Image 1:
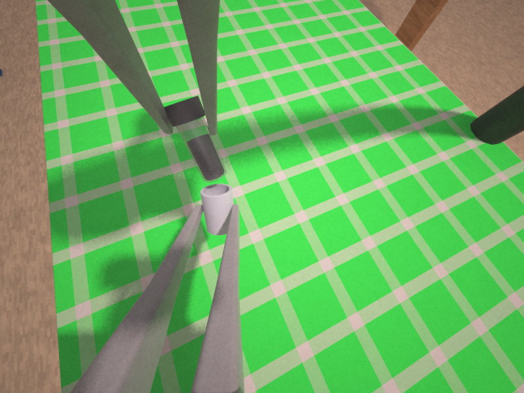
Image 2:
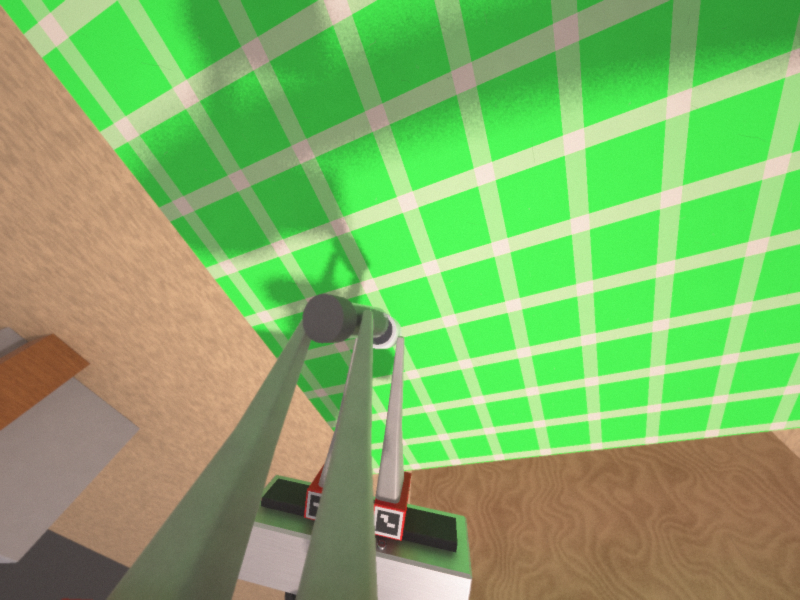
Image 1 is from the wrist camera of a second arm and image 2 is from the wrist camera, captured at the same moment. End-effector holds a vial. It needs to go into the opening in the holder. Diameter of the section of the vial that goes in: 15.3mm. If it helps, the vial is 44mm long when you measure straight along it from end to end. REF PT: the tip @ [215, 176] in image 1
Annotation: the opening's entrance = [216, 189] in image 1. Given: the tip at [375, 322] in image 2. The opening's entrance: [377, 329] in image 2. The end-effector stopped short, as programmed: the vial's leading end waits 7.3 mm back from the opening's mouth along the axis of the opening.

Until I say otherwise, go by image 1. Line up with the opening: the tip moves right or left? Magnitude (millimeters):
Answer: 0.6 mm left
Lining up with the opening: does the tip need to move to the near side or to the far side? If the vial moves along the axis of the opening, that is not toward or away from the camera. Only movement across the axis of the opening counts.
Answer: Near side
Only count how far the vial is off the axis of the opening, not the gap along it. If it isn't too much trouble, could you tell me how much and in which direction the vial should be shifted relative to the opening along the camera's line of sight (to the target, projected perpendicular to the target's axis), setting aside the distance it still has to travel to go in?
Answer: 3.2 mm toward the camera
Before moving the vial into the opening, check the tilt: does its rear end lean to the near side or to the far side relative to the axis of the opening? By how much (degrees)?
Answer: 1 degree to the near side
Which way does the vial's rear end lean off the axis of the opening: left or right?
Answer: Left
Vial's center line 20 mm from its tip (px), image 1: [201, 145]
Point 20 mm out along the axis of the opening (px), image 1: [212, 157]
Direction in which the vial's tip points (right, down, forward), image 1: [0.28, 0.82, 0.51]
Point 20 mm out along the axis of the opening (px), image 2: [369, 327]
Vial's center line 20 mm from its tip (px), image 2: [355, 320]
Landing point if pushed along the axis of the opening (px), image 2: [378, 323]
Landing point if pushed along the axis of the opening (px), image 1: [217, 187]
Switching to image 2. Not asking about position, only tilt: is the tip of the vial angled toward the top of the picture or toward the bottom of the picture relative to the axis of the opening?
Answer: Up
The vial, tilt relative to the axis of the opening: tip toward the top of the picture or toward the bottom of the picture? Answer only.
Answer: Up
